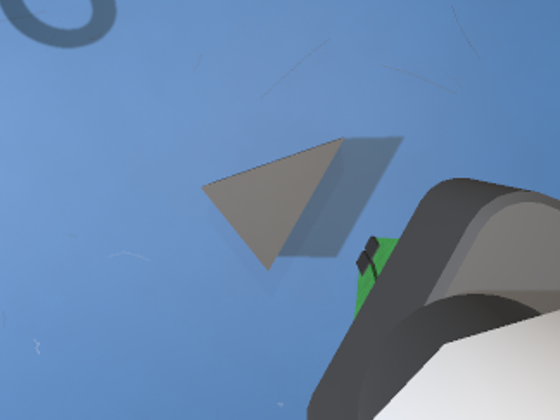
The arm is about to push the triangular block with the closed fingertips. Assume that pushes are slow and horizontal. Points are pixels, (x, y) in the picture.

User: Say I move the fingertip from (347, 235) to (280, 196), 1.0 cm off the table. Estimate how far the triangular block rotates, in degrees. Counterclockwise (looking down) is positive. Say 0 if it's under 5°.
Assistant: 0
